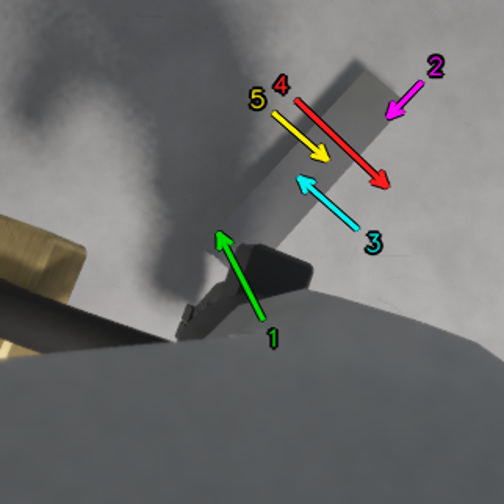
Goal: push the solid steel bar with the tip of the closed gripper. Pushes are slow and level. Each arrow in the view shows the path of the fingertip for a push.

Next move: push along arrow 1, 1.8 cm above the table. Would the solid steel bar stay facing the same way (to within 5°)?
No
